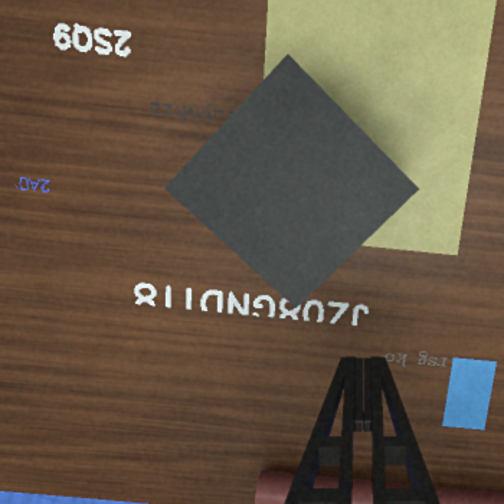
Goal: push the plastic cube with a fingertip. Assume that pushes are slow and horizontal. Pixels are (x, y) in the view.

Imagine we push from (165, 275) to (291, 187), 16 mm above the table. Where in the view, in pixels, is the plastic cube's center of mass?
(304, 179)

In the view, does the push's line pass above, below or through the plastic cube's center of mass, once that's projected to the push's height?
Through it

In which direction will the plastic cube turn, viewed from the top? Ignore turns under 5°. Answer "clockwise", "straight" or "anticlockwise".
straight
